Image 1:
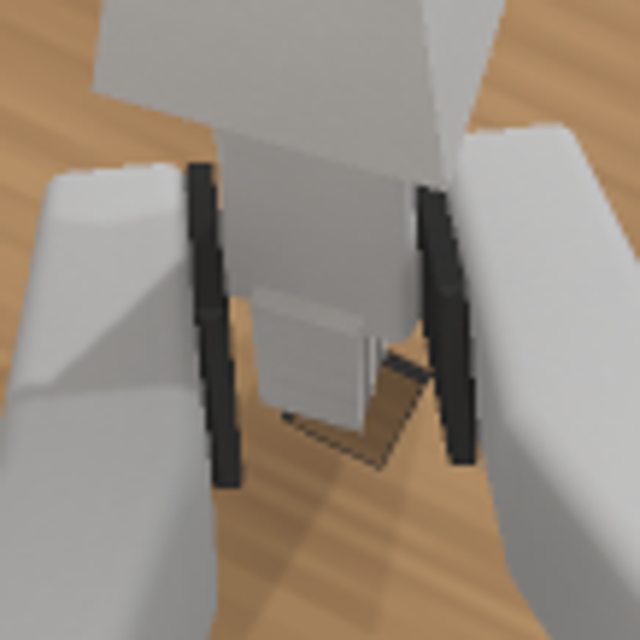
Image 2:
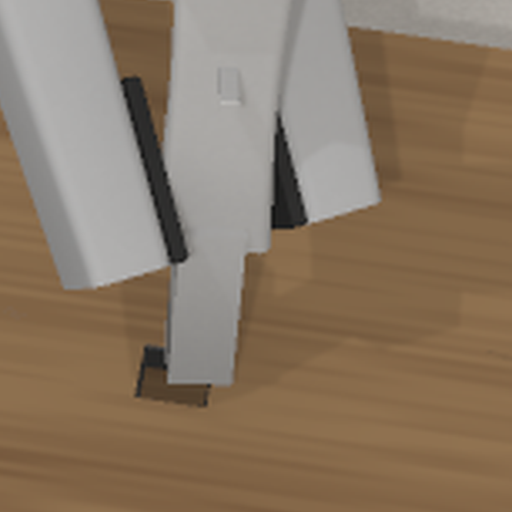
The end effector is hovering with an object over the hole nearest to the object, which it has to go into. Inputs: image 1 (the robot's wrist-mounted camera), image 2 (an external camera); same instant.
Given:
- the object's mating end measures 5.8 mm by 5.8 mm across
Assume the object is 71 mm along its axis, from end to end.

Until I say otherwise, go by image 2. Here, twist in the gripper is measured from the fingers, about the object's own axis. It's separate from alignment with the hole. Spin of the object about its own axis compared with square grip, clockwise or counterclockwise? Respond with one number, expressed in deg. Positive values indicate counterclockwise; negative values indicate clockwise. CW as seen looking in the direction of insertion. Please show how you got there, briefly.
Across its bottom, its midline runs from [166, 361] to [230, 362]
Square in the fingers, that would run from [169, 370] to [227, 352]
So it's rolled about 23° clockwise
Answer: -23
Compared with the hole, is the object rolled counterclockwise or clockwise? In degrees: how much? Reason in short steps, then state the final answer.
Across its bottom, its midline runs from [166, 361] to [230, 362]
Matched to the hole, that would run from [166, 356] to [229, 366]
So it's rolled about 10° counterclockwise
Answer: counterclockwise, 10°
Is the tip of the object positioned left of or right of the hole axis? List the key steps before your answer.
Bottom at [198, 361], hole at [175, 375]
Gap along the axis ≈ 2.2 mm
Pushed straight in, it lands at [196, 378]
Its miss has a component of 21.2 px right
Scale that way ≈ 11.11 px/mm
Offset = 21.2 / 11.11 = 1.9 mm
Answer: right
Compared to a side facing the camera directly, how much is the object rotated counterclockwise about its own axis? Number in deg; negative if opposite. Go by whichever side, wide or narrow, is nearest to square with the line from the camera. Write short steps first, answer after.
Across its bottom, its midline runs from [166, 361] to [230, 362]
Square to the camera, that would run from [166, 358] to [230, 364]
So it's rolled about 6° counterclockwise
Answer: 6
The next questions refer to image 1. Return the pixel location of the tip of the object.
[325, 371]
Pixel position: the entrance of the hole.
[356, 395]
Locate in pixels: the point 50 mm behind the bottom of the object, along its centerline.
[311, 44]
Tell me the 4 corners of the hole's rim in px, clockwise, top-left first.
[333, 327], [427, 373], [380, 465], [284, 417]
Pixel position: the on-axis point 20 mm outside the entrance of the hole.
[355, 291]
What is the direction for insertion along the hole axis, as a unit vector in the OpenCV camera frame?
[0.04, 0.40, 0.91]
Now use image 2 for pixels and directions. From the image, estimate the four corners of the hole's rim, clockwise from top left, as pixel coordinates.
[147, 346], [213, 356], [203, 405], [137, 395]
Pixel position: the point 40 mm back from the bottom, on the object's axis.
[229, 36]
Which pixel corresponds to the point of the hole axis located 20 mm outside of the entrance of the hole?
[189, 221]
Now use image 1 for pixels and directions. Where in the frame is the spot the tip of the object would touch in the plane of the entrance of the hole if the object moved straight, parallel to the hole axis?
[325, 382]
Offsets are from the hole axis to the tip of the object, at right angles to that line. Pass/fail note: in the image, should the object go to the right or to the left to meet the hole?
To the right
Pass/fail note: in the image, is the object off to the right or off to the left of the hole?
Off to the left
